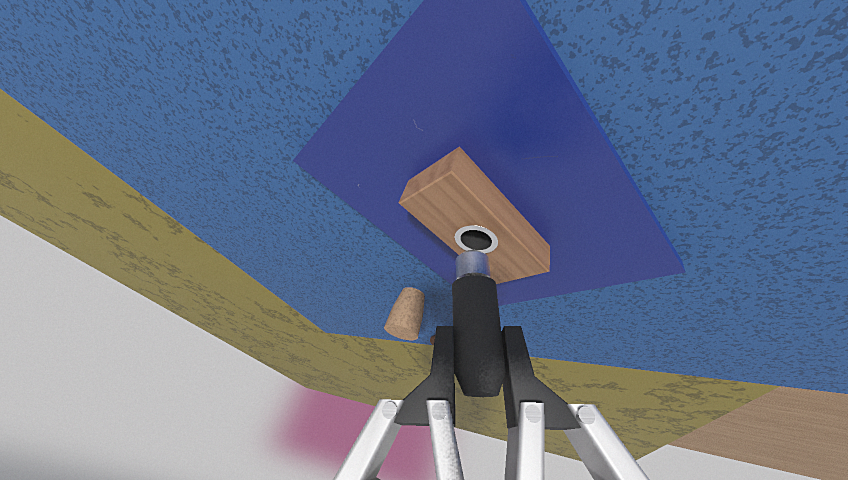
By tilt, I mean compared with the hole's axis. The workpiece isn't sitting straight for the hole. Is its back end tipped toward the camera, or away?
Away

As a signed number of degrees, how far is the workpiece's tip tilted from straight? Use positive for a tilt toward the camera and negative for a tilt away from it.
+5°

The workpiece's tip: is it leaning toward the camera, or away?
toward

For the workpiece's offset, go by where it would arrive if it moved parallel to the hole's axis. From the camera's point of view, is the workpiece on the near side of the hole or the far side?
The near side.

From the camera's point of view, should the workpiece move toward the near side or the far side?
Toward the far side.

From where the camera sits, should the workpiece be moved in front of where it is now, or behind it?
behind

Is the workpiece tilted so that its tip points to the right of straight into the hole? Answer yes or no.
no
